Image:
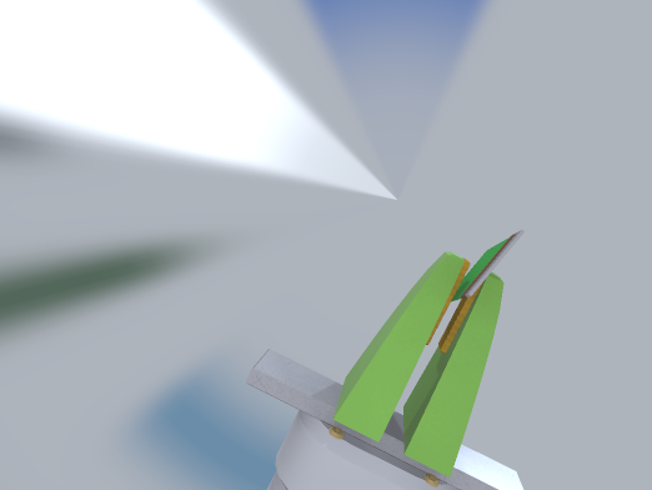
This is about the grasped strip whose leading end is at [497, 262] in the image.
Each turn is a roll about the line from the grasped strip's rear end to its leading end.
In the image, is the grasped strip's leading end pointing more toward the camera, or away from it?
toward
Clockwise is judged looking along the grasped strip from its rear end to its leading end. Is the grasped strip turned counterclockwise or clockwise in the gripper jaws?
counterclockwise
